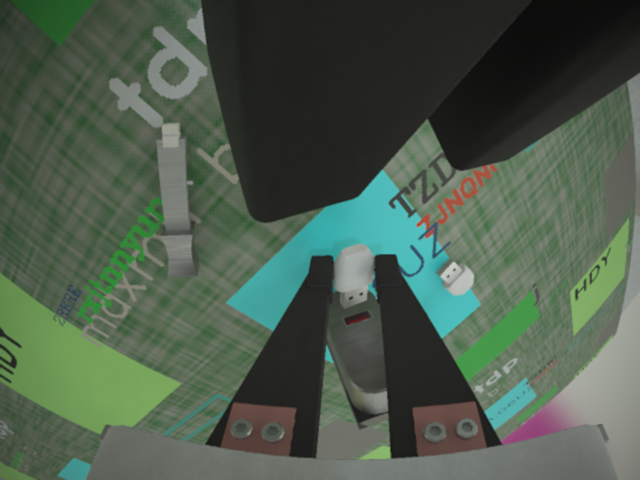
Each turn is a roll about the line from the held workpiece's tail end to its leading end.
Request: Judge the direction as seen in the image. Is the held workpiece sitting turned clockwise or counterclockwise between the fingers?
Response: Counterclockwise
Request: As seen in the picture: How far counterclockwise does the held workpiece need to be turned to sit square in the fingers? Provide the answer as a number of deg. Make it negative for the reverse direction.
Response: -29
